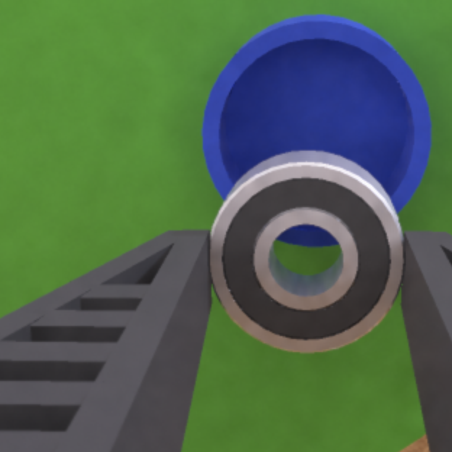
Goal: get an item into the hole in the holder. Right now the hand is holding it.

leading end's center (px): (307, 241)
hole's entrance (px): (316, 137)
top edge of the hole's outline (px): (317, 38)
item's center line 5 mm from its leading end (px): (306, 252)
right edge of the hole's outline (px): (414, 138)
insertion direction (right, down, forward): [0.05, -0.28, 0.96]
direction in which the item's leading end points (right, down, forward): [0.06, -0.24, 0.97]
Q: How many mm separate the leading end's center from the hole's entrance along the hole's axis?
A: Hard to tell from nearly end-on: roughly 0 to 5 mm. A side view would settle it.
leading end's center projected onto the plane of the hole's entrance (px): (307, 240)
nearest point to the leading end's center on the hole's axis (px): (316, 138)
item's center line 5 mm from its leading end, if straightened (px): (307, 254)
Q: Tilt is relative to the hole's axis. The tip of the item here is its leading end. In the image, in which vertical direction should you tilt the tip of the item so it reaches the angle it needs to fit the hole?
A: Up
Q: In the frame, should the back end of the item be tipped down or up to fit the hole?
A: down
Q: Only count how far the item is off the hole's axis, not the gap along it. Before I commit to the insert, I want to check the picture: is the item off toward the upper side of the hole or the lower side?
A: It's off toward the lower side in the picture.
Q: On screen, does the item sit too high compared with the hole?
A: No
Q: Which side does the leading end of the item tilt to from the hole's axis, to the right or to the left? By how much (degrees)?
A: 1 degree right
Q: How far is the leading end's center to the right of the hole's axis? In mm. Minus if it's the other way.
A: -0.8
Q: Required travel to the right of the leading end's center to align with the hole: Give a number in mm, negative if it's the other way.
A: +0.8
